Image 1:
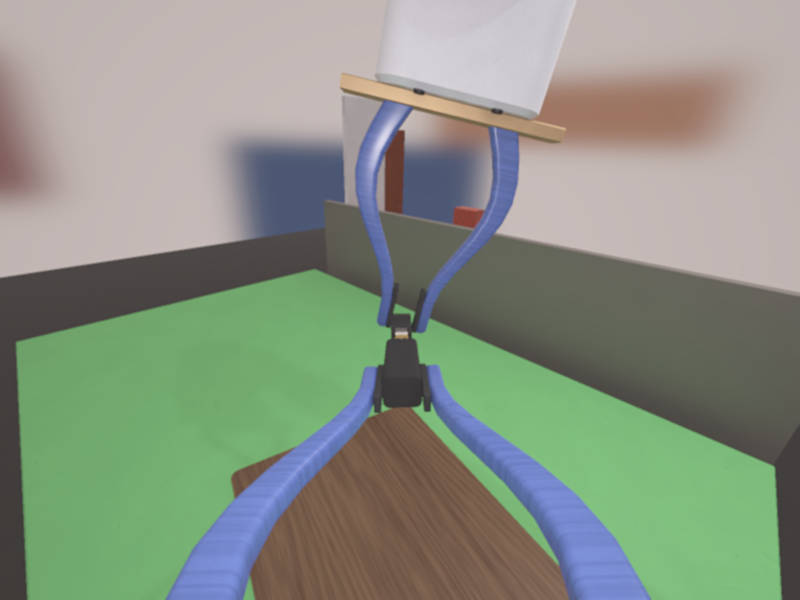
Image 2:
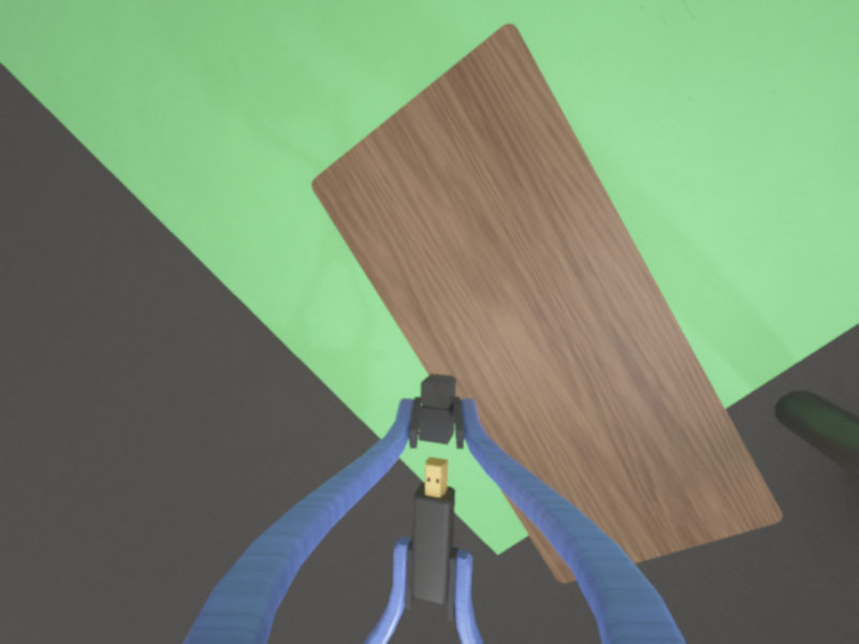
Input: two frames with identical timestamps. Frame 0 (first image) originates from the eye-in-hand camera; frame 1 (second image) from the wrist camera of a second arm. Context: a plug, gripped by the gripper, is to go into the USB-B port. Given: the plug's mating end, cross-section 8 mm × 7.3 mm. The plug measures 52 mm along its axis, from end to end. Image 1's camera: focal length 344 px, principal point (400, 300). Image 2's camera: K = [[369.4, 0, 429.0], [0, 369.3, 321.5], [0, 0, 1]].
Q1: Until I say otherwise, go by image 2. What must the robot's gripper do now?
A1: It's lined up and straight, so slide it straight in.
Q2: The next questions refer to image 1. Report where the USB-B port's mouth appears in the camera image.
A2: (401, 334)
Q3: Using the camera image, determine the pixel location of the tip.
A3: (401, 341)
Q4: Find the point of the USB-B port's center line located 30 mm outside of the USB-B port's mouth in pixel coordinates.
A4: (401, 357)
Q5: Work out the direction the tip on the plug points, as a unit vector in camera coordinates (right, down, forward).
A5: [0.00, -0.25, 0.97]
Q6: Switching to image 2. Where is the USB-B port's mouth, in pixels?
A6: (436, 438)
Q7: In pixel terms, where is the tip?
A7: (436, 461)
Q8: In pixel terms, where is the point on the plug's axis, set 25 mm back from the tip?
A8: (433, 523)
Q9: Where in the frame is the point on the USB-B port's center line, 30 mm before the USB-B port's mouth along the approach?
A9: (434, 512)
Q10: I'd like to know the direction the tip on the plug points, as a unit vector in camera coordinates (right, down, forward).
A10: [0.03, -1.00, -0.08]
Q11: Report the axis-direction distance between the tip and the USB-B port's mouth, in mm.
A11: 9
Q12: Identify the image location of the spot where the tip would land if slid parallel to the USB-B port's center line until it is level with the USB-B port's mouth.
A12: (437, 438)
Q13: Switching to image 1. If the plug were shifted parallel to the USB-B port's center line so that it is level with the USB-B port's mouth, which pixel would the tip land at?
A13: (401, 334)
